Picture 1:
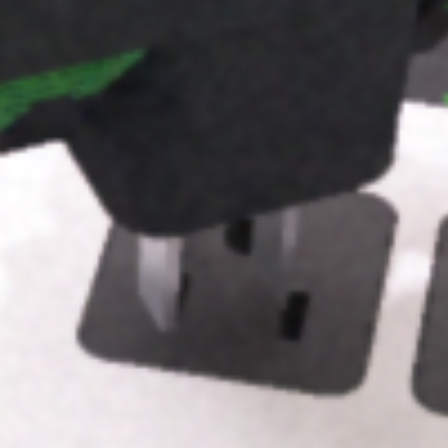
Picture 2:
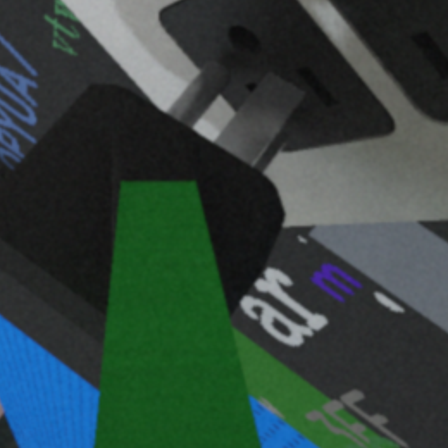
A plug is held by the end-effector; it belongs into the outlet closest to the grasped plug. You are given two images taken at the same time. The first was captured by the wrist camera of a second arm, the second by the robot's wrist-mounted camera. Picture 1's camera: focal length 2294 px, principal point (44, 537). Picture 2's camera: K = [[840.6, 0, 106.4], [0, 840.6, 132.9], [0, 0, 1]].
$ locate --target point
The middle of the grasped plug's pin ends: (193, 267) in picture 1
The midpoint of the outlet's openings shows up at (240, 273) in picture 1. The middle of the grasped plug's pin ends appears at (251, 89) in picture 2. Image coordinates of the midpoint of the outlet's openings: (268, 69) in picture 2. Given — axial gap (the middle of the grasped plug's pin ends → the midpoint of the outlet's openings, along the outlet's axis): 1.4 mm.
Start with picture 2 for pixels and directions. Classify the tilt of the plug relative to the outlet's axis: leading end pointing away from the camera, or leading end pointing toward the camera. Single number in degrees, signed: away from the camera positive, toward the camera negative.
0

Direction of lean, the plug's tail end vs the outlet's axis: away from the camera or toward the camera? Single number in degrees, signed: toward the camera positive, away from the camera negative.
0

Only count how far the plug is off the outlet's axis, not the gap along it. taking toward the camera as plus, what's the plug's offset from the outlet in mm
-5.1 mm

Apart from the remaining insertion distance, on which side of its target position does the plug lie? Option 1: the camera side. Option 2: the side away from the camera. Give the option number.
2

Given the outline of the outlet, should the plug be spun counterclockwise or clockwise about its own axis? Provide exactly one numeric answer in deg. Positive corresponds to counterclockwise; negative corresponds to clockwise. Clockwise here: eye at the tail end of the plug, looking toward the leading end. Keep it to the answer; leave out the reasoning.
-34

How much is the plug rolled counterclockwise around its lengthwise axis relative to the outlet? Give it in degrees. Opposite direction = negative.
34

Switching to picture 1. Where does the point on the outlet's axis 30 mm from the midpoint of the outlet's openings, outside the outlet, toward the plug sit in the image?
(259, 38)

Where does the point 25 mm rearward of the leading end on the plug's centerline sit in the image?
(205, 72)

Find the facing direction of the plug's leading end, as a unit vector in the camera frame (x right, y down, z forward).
[0.00, 0.66, 0.75]

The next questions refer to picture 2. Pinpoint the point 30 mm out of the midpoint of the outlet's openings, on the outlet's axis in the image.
(154, 214)

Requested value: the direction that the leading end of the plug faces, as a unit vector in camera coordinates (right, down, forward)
[0.60, -0.69, 0.40]

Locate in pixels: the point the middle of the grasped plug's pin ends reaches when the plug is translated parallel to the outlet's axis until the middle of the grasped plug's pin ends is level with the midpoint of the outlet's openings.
(256, 83)

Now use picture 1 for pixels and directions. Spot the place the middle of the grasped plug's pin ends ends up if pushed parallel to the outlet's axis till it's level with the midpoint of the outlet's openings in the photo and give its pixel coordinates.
(193, 277)
